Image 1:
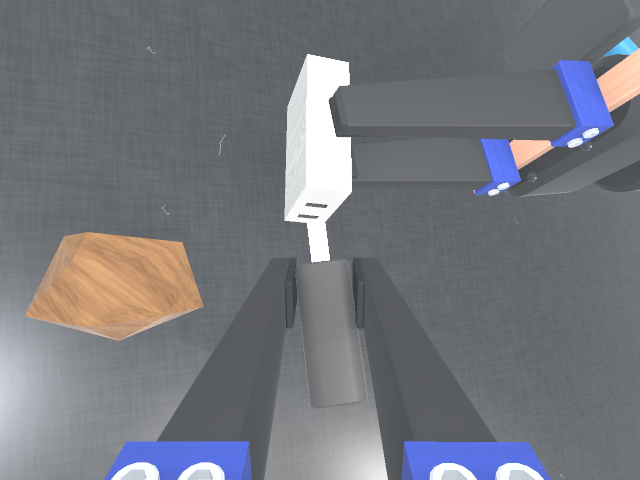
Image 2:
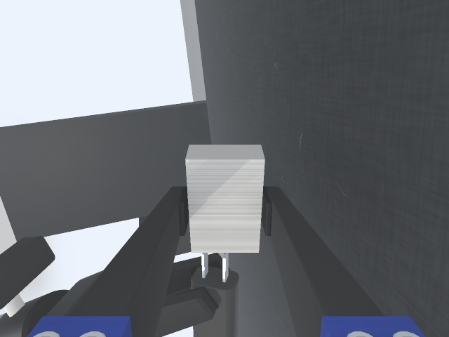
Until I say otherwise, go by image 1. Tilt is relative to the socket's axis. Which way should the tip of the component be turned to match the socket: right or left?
Right
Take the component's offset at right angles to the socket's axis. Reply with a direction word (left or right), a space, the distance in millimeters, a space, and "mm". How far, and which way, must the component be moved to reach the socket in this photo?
left 1.4 mm
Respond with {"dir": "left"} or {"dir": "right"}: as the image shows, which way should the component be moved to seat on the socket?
{"dir": "left"}
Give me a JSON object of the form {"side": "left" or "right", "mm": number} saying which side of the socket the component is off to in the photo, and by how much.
{"side": "right", "mm": 1.4}
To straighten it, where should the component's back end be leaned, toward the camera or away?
It should be leaned toward the camera.
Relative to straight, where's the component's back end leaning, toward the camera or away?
It's leaning away from the camera.
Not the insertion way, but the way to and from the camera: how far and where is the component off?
9.8 mm too close to the camera
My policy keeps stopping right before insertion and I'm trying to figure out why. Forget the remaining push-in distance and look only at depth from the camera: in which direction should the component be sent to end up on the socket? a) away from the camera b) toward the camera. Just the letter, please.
a
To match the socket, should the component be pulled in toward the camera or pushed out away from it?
Pushed out
